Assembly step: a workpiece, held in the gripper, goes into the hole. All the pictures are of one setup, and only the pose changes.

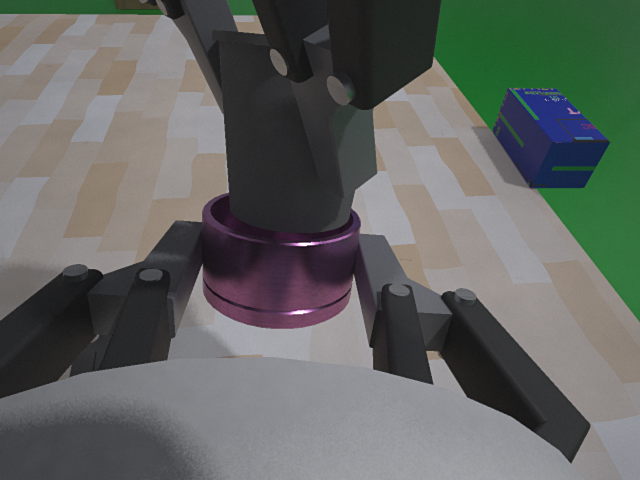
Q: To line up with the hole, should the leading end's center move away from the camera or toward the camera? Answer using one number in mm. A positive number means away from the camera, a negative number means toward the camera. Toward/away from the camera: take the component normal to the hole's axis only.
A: -1.0
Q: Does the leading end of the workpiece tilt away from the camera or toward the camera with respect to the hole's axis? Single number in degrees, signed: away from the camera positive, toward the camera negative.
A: 0
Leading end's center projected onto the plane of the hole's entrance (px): [290, 210]

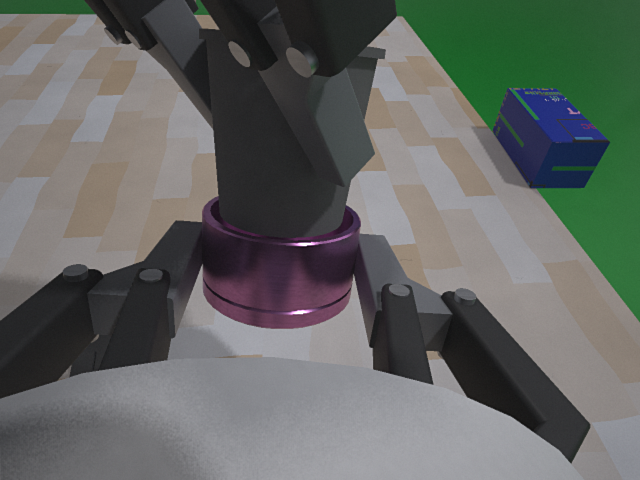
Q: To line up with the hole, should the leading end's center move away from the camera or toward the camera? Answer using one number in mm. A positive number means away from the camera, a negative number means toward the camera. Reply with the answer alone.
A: 2.2
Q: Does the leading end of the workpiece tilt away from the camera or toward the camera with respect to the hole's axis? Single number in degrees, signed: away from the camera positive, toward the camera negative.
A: 0
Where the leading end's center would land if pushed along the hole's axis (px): [281, 214]

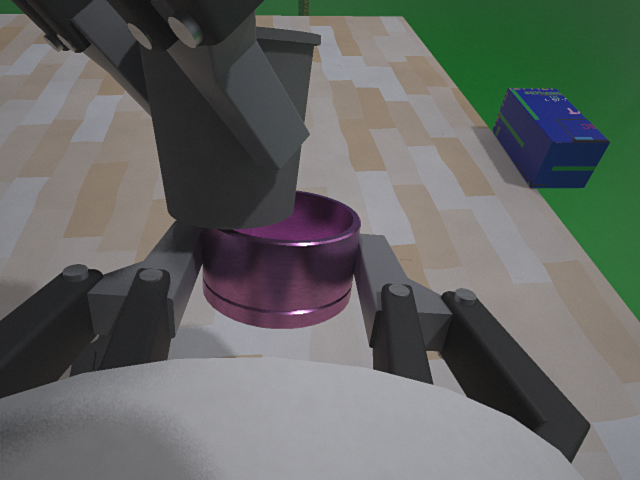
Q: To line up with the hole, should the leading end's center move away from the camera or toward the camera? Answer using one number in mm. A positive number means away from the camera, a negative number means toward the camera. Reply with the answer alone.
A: 1.0
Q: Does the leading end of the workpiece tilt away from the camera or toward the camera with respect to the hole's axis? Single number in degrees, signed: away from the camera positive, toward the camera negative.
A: -1
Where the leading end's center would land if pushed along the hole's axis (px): [232, 210]

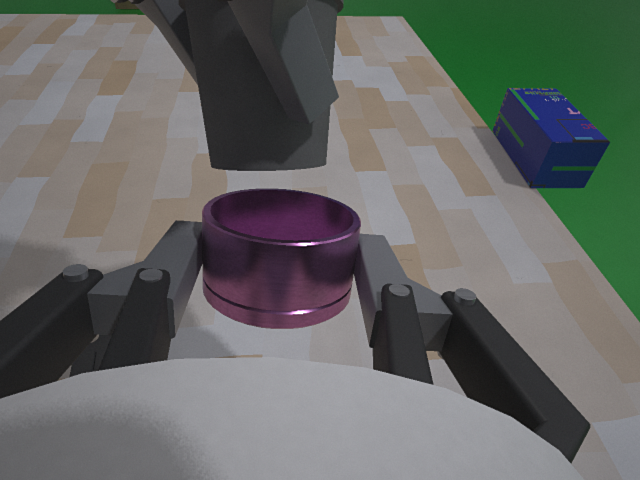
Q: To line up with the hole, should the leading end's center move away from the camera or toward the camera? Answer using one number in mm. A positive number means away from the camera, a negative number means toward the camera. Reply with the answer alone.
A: -11.0
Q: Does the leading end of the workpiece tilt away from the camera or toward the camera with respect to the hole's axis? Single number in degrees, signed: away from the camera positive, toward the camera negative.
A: -8
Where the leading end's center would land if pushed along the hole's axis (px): [267, 197]

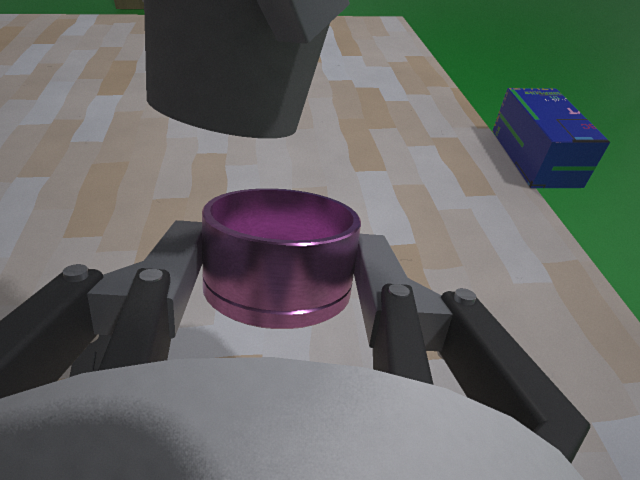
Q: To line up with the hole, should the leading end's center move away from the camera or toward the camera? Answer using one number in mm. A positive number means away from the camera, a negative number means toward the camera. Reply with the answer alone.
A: 10.3
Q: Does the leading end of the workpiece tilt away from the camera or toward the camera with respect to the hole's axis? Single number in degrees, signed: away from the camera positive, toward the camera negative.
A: 6
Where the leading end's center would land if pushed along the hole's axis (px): [223, 222]
